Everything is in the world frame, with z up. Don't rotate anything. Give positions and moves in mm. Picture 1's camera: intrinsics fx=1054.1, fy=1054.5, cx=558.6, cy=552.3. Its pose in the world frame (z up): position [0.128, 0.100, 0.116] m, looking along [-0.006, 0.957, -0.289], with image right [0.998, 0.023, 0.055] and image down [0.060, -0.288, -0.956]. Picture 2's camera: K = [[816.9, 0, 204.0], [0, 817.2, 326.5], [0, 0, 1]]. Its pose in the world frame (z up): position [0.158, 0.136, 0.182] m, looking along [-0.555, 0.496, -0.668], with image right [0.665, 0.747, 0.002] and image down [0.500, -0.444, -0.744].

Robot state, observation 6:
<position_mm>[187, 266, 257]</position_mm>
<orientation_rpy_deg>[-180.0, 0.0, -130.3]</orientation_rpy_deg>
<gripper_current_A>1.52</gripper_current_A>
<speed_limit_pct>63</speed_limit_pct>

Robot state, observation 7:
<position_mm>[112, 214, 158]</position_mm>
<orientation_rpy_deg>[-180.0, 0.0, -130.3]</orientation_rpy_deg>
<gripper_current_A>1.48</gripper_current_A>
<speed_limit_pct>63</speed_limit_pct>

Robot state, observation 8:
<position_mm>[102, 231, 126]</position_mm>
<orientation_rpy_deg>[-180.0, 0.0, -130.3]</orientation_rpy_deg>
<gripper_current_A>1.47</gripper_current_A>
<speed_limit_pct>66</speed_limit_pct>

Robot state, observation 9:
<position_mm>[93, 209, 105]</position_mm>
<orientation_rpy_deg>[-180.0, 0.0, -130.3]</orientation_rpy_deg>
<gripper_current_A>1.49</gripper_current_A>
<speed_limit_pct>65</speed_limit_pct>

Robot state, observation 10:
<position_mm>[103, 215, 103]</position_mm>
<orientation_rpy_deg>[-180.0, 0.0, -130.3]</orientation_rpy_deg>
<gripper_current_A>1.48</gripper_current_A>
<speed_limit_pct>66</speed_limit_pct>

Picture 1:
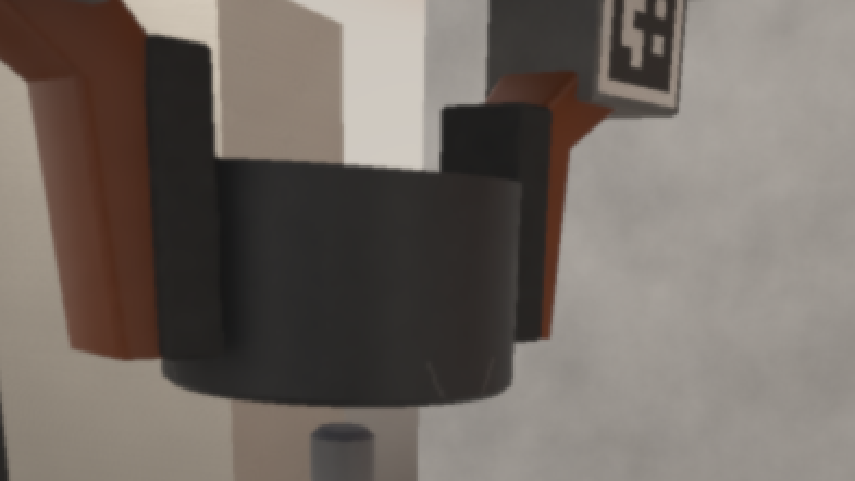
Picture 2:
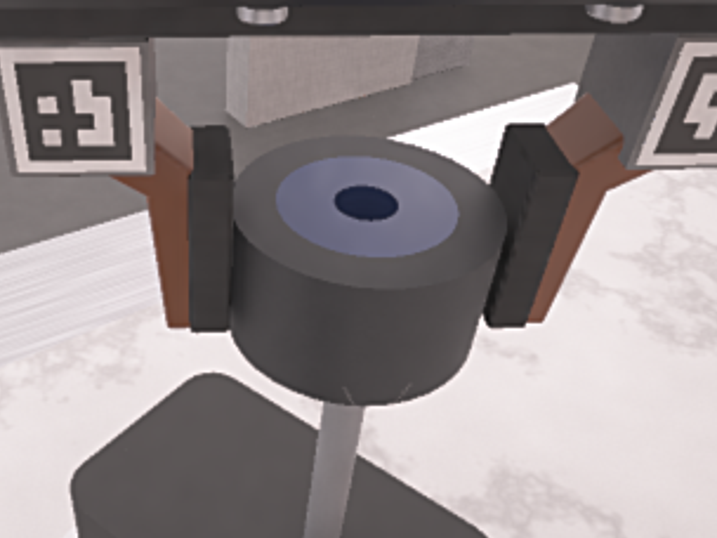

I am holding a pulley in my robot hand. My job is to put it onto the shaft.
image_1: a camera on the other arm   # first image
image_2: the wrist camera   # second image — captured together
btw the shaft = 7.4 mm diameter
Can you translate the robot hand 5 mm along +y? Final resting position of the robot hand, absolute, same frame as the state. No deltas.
[103, 220, 103]

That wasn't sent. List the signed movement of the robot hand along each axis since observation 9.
[10, 6, -2]
